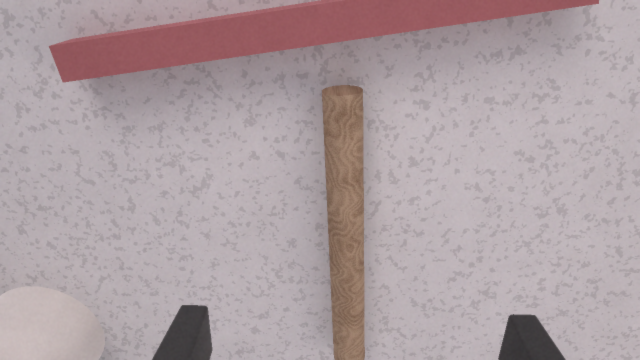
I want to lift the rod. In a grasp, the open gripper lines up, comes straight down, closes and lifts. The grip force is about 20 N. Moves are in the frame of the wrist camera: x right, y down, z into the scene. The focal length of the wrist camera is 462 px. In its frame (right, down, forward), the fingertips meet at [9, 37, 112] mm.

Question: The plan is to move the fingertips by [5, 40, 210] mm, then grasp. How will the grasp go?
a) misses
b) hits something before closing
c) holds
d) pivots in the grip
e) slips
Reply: c
